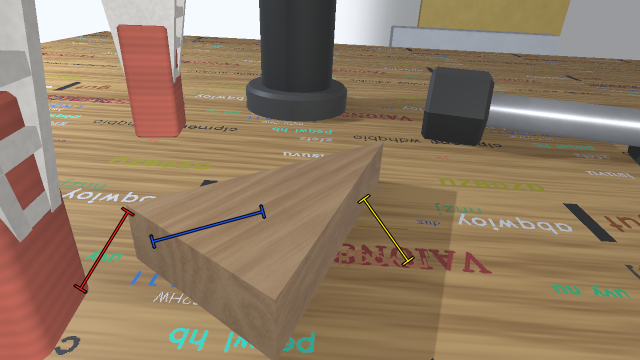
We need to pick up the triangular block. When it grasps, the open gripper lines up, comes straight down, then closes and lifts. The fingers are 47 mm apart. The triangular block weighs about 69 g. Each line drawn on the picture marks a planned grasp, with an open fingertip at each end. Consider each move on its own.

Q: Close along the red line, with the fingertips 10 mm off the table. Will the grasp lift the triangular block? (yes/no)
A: no

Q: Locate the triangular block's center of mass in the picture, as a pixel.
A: [279, 222]

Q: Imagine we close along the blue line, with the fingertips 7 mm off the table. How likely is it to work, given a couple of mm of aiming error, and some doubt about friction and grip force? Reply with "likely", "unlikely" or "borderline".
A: unlikely
